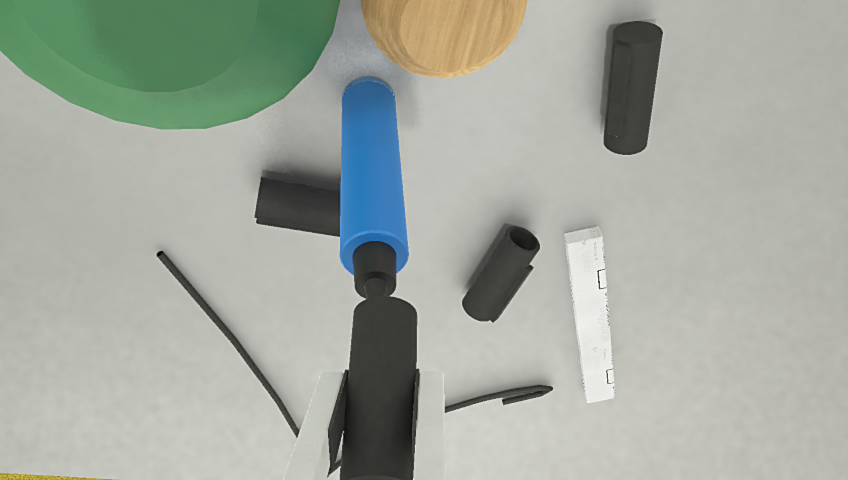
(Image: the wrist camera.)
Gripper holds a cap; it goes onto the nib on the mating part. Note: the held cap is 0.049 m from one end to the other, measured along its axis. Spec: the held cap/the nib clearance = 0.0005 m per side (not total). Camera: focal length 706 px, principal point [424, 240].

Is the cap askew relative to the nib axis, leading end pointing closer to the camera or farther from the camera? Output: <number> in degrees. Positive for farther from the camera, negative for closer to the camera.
-7

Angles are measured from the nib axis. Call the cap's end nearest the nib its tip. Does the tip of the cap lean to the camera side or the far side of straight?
It leans to the camera side, by 7°.

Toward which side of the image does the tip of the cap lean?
Right

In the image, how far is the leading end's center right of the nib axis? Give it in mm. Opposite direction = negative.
2.4

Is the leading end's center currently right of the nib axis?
yes

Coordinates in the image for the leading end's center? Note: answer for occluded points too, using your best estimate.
[385, 314]

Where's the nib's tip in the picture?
[376, 306]

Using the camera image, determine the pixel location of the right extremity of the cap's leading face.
[417, 314]

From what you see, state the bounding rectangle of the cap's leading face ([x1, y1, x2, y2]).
[353, 295, 417, 331]

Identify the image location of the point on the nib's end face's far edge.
[376, 311]

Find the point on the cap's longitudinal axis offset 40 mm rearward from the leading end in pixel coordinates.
[378, 452]

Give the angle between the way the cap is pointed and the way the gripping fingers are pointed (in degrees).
34°

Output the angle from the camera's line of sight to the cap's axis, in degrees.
55°

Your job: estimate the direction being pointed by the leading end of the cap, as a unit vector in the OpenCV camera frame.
[0.01, -0.76, 0.65]

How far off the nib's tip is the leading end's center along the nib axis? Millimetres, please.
3.9 mm

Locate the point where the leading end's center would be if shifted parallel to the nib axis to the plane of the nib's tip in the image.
[384, 303]

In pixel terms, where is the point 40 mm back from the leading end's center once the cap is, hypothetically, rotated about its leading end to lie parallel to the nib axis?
[391, 442]
